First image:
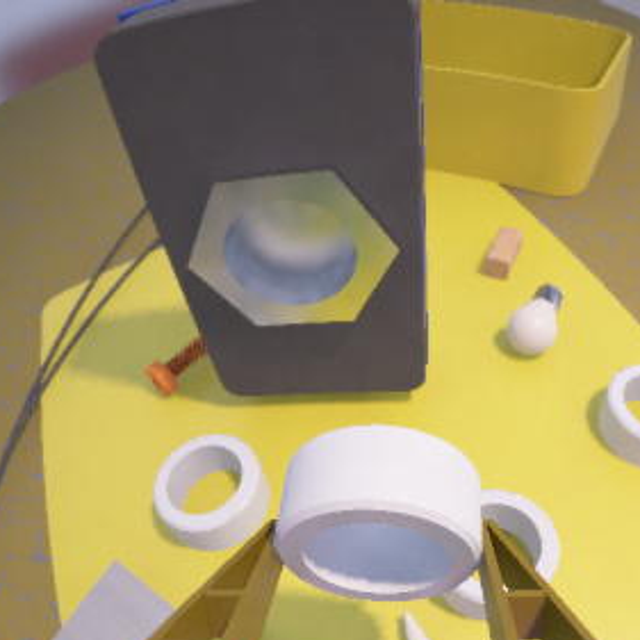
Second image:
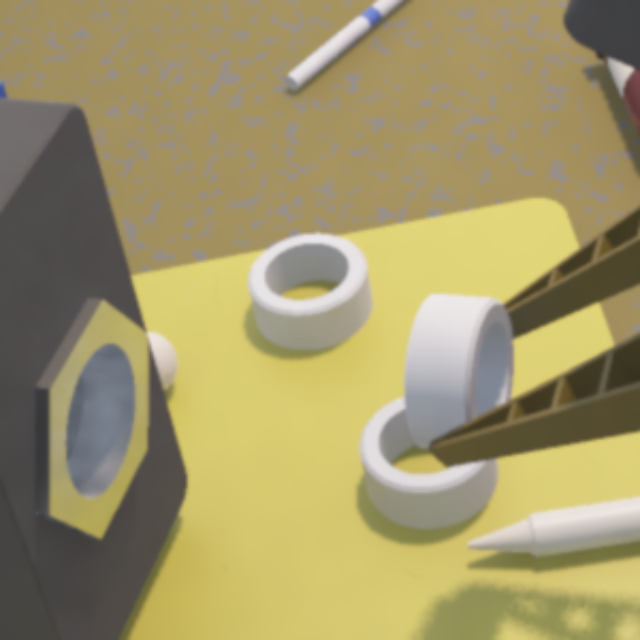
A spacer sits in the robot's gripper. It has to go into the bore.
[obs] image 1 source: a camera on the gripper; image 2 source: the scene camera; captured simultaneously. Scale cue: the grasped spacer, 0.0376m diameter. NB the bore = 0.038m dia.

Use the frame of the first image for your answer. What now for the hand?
Swing the spacer's tail end 2° to the right and 3° away from the viewer, pivoting on its leading end. Move the spacer 28.8 mm to the left and 7.2 mm away from the viewer. Then push it straight in.
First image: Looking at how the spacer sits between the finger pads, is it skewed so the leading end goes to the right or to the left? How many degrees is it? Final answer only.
3° right
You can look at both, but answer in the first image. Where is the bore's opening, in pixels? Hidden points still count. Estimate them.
(289, 256)
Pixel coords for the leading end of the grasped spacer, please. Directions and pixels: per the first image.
(382, 488)
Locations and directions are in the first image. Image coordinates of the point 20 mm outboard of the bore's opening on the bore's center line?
(277, 302)
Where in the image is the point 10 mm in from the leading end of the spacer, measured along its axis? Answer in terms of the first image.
(378, 533)
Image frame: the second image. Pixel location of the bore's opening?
(101, 420)
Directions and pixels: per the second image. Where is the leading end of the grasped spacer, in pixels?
(430, 370)
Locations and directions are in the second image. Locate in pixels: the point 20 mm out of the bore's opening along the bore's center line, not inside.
(176, 430)
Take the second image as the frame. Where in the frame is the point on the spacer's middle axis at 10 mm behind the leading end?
(469, 374)
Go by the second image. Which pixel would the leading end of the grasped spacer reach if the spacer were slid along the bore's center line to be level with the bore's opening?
(147, 337)
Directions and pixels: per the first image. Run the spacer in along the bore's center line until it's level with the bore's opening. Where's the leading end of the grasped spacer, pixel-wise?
(396, 250)
